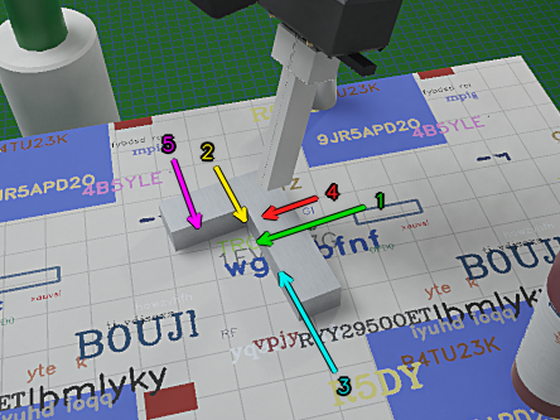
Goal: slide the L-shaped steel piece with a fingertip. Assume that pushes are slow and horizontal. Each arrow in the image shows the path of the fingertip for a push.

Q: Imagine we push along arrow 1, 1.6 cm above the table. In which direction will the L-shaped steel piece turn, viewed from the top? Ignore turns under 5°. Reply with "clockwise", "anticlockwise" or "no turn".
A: clockwise
